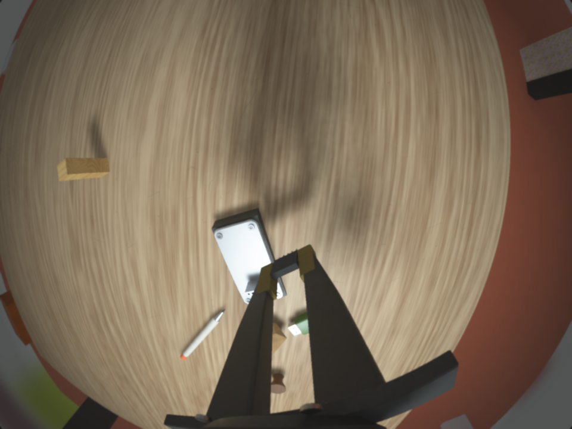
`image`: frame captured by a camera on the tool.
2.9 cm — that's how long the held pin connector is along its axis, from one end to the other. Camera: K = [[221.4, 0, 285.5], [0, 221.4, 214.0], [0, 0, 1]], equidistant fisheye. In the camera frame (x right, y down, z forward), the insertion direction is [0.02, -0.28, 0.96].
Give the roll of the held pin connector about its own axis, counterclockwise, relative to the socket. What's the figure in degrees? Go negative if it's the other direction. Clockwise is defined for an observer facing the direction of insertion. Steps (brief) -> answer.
Across its leading end, its midline runs from [278, 258] to [297, 249]
Matched to the socket, that would run from [278, 256] to [298, 251]
So it's rolled about 13° counterclockwise
Final answer: 13

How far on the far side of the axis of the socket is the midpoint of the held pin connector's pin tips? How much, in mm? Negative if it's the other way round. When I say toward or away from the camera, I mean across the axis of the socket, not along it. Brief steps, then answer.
Leading end at [288, 253], socket at [256, 292]
Gap along the axis ≈ 0.4 mm
Pushed straight in, it lands at [288, 253]
Its miss has a component of 43.1 px to the near side
Scale that way ≈ 1.1 px/mm
Offset = 43.1 / 1.1 = 39.2 mm
Final answer: -39.2
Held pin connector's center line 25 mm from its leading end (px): [284, 269]
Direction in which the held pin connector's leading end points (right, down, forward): [0.09, -0.21, 0.97]
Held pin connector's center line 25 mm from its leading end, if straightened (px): [287, 271]
